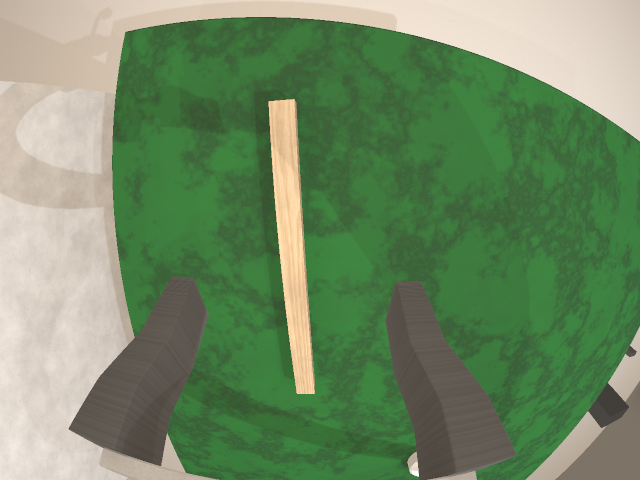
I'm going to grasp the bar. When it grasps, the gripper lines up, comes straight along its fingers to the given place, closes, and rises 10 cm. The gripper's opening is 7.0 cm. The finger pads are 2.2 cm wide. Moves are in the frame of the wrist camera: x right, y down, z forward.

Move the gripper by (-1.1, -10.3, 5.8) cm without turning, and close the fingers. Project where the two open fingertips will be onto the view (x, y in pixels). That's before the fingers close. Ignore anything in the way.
(229, 107) and (344, 104)

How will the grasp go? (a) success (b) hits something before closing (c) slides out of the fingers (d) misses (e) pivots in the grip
d

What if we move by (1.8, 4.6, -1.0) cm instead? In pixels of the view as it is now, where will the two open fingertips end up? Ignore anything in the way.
(248, 421) and (432, 418)

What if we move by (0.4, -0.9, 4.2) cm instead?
(239, 265) and (378, 267)

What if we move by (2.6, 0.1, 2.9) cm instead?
(280, 290) and (428, 290)

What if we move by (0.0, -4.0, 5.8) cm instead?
(241, 206) and (365, 208)

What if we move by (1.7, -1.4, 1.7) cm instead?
(255, 258) and (420, 260)

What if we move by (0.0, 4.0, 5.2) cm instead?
(241, 348) and (365, 352)

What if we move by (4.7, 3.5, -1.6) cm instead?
(326, 410) and (506, 390)

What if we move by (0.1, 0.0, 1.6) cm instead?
(217, 290) and (382, 294)
